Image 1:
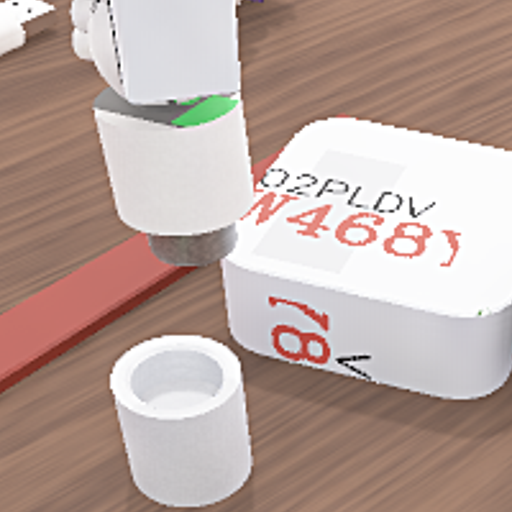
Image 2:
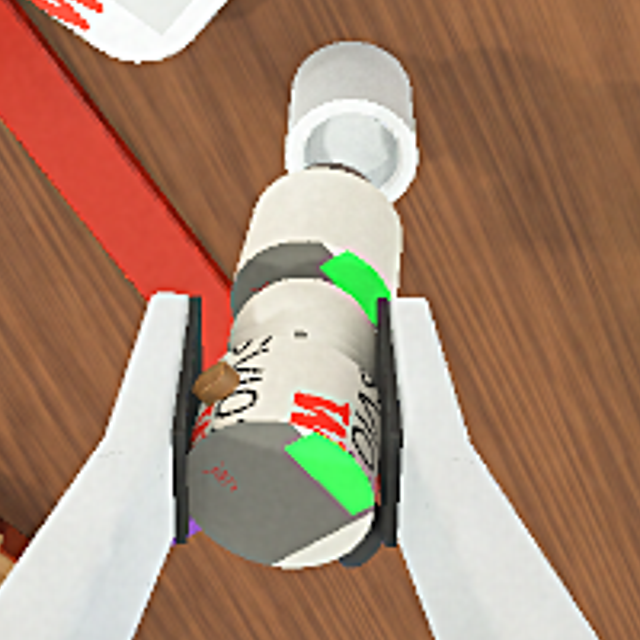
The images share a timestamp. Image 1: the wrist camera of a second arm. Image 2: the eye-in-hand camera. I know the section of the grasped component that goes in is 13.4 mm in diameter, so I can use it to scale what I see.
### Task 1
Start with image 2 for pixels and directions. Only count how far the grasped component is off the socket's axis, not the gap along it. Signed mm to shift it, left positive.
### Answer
-2.7 mm
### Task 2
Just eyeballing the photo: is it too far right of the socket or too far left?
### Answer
It's too far left.
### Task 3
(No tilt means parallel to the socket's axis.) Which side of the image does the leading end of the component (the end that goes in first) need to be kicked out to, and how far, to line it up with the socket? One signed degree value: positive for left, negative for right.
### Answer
6°
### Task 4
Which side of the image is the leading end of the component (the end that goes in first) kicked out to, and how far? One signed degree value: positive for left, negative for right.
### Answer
-6°
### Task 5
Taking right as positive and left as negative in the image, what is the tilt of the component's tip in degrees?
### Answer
6°
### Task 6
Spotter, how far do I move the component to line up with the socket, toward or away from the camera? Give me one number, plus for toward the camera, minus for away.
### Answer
-6.5 mm
